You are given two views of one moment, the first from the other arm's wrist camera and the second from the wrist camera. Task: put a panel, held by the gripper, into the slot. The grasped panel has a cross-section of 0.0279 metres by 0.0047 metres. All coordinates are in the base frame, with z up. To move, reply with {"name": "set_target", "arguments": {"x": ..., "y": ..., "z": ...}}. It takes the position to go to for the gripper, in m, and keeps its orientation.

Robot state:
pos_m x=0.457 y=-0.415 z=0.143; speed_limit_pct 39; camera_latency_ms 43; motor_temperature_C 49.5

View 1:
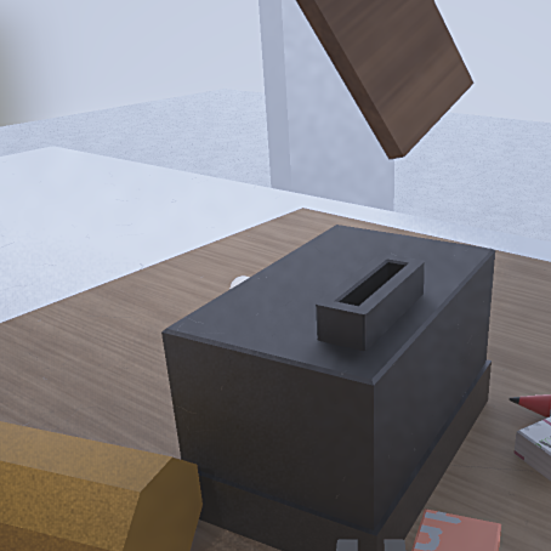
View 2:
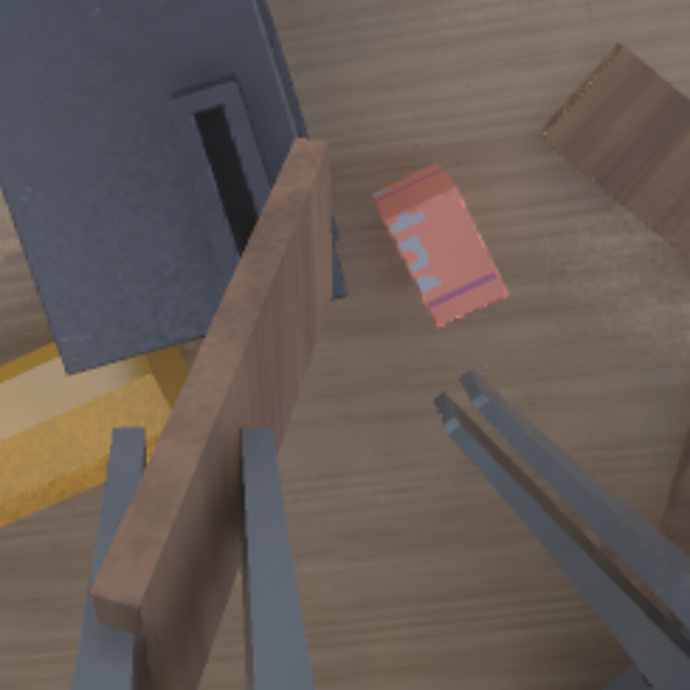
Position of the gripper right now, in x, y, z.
x=0.457 y=-0.415 z=0.143
